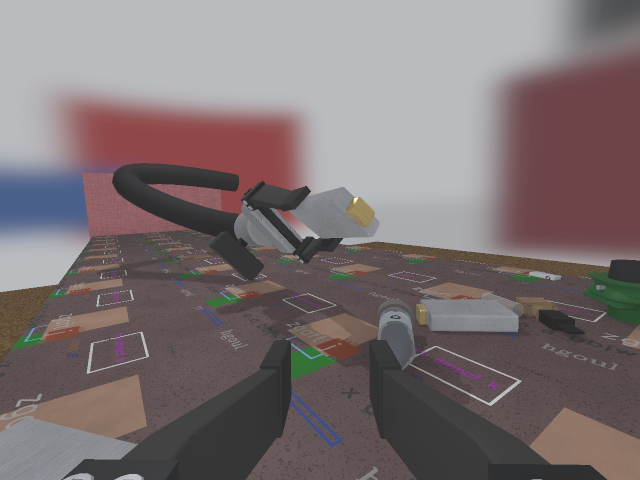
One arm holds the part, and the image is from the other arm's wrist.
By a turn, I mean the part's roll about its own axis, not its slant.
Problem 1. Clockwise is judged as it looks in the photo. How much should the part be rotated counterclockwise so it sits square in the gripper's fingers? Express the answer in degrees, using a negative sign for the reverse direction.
-9

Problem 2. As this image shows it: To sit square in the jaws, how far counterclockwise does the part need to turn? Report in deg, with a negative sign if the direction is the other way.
-9

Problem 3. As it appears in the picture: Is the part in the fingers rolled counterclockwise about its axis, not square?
Yes
